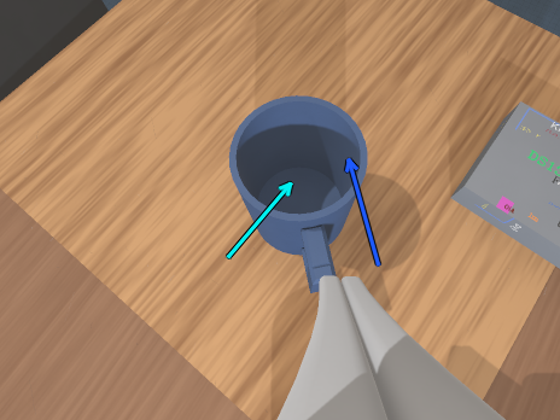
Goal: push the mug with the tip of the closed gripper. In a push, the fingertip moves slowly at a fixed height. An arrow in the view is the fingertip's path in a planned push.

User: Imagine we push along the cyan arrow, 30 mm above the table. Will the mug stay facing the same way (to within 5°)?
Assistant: No.
